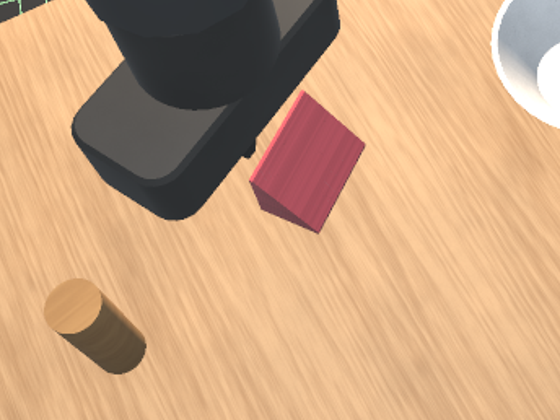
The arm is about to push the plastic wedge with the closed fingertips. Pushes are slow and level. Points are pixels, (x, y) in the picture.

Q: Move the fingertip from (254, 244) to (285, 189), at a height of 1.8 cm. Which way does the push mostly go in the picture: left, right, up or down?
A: up

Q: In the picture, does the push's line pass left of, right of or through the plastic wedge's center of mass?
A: Through it

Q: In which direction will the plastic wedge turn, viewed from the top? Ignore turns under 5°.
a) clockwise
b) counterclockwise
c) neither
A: c
